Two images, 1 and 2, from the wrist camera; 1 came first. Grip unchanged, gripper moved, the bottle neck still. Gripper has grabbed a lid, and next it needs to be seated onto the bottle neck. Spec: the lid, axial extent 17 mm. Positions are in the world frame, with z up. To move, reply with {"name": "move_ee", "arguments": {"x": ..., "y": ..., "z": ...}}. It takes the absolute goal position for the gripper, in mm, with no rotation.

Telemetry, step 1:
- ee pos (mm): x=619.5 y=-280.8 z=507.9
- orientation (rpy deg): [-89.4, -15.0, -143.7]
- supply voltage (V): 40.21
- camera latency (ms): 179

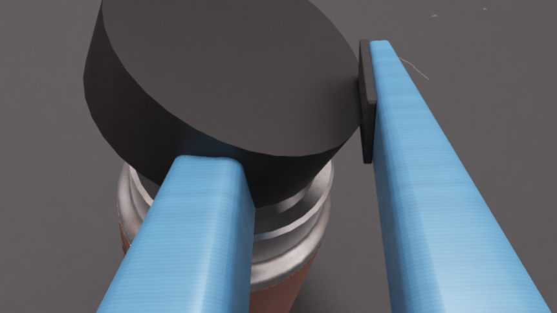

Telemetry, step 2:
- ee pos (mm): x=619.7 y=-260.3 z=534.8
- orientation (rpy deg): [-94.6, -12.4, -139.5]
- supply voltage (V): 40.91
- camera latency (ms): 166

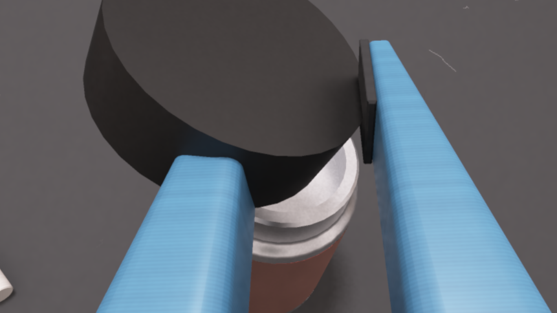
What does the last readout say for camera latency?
166 ms

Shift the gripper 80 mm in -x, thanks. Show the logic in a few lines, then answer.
Now at x=619.7 y=-260.3 z=534.8
Move by x=-80.0 y=0.0 z=0.0
x: 619.7 - 80.0 = 539.7
y: -260.3 + 0.0 = -260.3
z: 534.8 + 0.0 = 534.8
Answer: {"name": "move_ee", "arguments": {"x": 539.7, "y": -260.3, "z": 534.8}}
